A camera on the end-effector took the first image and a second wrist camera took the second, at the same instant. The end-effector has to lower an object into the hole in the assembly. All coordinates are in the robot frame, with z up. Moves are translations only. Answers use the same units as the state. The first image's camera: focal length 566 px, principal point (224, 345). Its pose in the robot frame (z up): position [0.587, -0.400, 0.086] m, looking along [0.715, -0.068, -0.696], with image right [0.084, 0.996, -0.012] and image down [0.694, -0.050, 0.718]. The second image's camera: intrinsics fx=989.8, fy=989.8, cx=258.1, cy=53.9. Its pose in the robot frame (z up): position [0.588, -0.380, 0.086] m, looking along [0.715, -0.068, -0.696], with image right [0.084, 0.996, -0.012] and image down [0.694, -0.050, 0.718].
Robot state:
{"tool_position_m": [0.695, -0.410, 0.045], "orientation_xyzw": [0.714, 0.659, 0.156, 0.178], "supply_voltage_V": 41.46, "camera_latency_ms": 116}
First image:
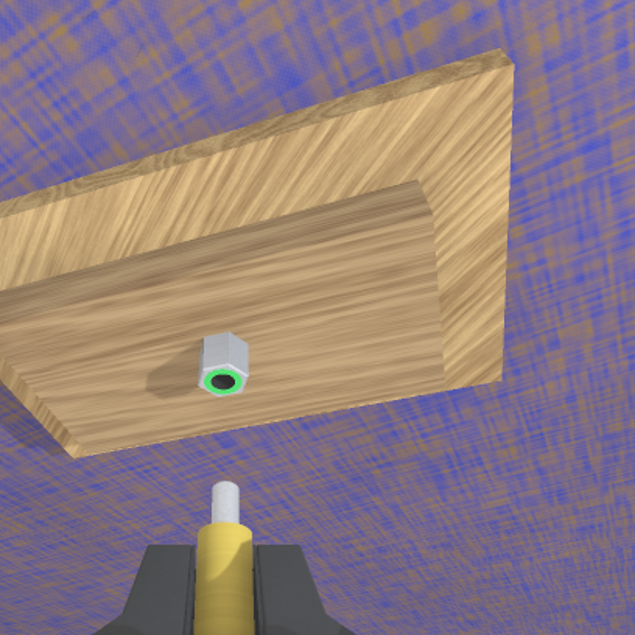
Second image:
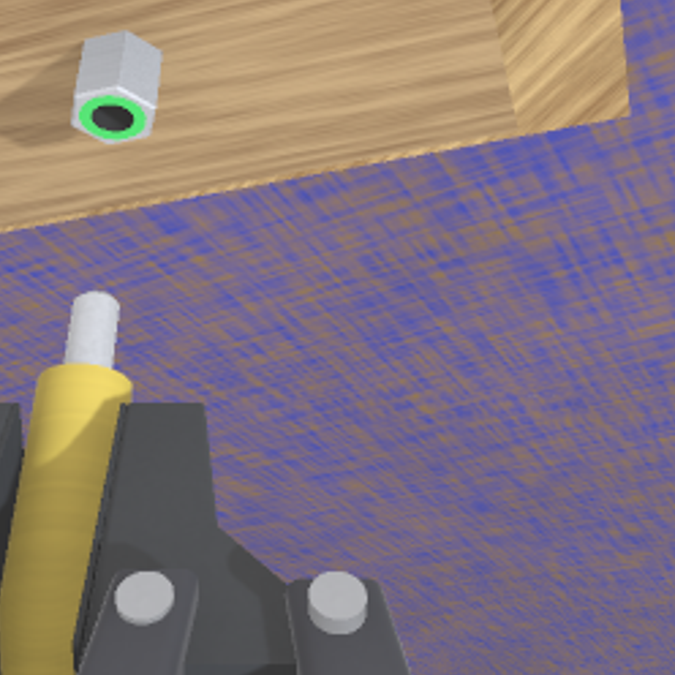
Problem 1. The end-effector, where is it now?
[0.695, -0.410, 0.045]
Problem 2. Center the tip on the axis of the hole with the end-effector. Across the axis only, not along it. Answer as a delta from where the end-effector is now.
[-0.003, -0.001, 0.000]
